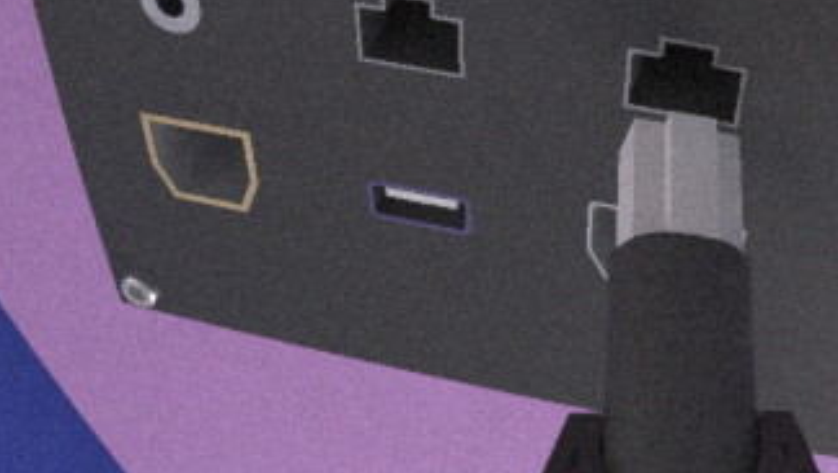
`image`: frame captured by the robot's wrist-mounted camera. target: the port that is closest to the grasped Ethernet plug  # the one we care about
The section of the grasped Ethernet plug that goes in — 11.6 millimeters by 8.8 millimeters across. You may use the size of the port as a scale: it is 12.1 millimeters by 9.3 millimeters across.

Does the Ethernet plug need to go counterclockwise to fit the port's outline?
Yes

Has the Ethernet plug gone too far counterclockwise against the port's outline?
No

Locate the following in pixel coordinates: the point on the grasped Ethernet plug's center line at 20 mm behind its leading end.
[679, 305]

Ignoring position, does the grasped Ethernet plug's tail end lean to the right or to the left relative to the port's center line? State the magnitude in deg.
12.8 deg right

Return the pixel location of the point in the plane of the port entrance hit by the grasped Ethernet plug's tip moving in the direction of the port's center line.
[686, 114]

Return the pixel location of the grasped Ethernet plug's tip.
[678, 143]

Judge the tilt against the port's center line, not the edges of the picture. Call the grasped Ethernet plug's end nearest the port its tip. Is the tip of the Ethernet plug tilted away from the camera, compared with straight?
No

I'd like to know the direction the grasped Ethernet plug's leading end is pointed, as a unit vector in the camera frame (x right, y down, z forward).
[-0.01, -0.84, 0.54]

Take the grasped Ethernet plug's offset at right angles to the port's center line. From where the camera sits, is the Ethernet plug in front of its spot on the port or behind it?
behind

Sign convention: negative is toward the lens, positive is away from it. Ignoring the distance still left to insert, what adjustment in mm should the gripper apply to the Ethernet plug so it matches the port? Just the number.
-3.5

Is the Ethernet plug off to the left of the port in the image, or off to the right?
It's off to the right.

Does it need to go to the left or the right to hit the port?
left

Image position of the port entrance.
[683, 88]
